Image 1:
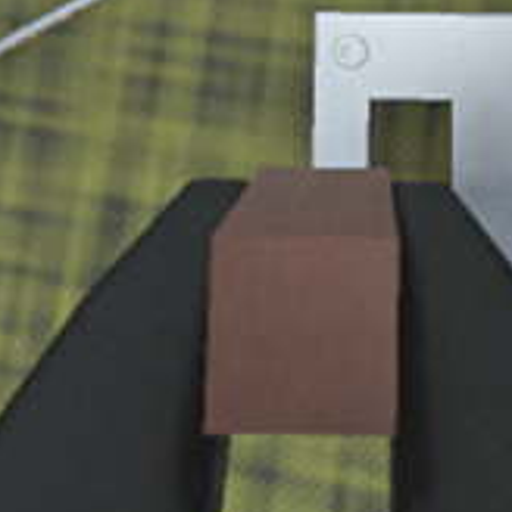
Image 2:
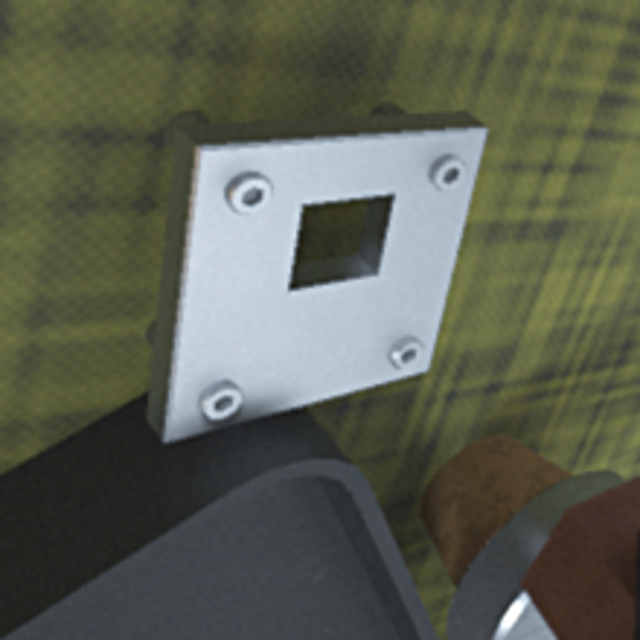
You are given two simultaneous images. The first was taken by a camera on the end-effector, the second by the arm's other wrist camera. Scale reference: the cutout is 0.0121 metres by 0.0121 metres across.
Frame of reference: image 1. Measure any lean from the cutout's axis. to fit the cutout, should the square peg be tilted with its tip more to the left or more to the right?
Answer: right
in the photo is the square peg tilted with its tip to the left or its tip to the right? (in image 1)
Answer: left
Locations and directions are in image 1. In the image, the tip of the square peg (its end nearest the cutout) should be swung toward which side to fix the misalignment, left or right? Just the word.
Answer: right
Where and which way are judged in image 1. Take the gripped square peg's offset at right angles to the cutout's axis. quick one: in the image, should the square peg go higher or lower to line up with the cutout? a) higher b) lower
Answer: a
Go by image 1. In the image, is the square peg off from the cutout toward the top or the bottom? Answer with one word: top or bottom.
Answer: bottom
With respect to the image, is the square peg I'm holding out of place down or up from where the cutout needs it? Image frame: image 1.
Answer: down
